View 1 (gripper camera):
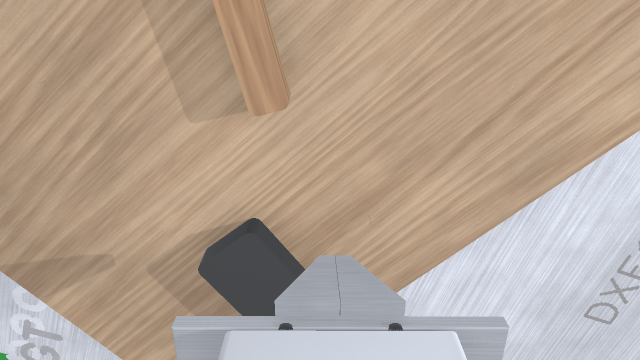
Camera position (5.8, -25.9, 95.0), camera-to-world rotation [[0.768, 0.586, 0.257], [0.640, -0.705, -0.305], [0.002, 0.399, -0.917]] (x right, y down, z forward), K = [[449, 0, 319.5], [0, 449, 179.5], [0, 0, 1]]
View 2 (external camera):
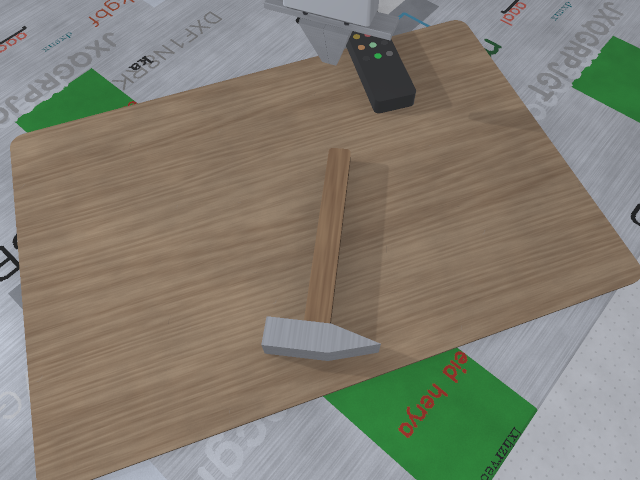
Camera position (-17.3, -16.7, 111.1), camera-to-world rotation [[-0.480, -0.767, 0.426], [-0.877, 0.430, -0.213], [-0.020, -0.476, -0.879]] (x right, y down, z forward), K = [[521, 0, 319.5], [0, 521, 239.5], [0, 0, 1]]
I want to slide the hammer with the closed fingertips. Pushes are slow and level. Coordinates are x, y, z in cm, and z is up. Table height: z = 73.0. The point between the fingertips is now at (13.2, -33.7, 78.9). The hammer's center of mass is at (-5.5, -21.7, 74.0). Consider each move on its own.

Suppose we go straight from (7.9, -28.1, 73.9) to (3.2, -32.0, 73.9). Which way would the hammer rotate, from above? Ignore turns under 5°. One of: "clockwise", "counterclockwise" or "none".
clockwise

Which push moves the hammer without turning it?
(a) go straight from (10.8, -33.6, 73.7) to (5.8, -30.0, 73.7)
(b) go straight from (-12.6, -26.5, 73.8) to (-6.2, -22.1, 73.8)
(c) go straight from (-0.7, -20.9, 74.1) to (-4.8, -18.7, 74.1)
(a)

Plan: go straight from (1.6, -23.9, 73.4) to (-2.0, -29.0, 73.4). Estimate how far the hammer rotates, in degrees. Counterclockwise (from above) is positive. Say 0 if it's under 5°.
-37

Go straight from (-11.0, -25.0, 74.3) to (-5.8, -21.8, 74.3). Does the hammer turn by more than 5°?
Yes

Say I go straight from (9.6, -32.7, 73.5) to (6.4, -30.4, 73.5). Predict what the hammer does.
It slides along with almost no turn.

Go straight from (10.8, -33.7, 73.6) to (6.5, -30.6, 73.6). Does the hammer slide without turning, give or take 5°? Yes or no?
Yes

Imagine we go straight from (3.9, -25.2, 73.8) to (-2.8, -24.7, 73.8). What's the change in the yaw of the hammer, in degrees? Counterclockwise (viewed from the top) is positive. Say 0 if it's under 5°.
-25

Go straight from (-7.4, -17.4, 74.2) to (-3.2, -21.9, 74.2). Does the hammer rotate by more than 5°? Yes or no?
Yes

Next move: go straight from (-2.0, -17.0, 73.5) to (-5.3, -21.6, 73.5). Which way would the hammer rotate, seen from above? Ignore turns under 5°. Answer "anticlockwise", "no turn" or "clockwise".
no turn

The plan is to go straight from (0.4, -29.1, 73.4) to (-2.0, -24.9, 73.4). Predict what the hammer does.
It slides, and turns counterclockwise by about 20° (seen from above).
